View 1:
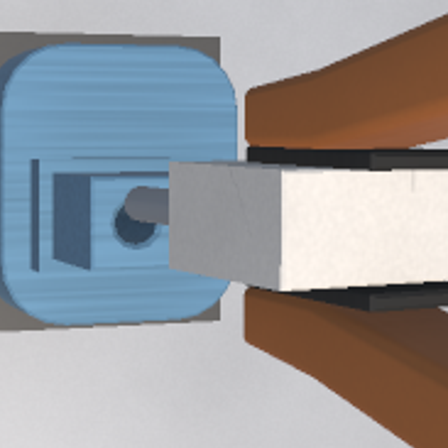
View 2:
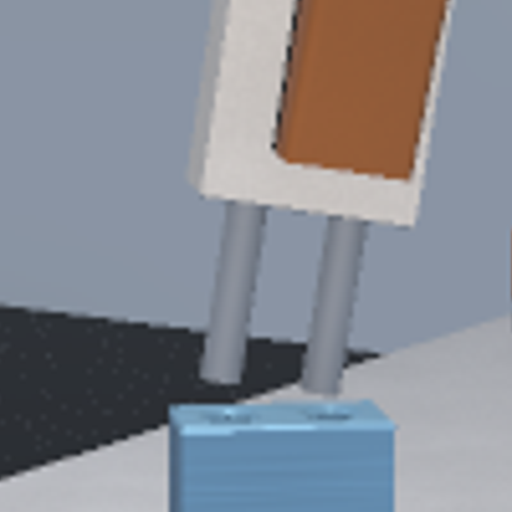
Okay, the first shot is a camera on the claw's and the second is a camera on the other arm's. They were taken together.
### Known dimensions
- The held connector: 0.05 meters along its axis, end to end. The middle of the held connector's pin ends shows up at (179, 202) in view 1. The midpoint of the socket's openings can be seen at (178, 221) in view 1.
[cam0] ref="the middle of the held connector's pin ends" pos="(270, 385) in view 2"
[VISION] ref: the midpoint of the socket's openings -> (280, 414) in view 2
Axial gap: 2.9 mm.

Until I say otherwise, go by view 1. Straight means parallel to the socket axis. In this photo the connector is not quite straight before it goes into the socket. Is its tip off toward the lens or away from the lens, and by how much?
Toward the lens, 9°
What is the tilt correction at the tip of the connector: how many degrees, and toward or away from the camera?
9° away from the camera
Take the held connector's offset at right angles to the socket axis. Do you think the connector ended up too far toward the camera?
Yes
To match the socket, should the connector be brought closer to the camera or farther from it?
Farther
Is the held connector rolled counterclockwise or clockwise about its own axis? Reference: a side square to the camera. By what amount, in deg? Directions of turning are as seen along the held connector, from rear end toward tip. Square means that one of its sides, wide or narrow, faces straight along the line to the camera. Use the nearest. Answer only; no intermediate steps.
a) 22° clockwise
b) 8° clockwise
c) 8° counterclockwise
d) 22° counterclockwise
c
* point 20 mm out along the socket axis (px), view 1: (226, 230)
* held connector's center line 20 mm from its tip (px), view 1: (250, 210)
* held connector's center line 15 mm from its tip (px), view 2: (290, 261)
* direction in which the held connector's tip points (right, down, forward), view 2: [-0.19, 0.96, 0.20]
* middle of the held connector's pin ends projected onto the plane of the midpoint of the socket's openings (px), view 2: (270, 409)
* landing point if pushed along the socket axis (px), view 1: (173, 201)
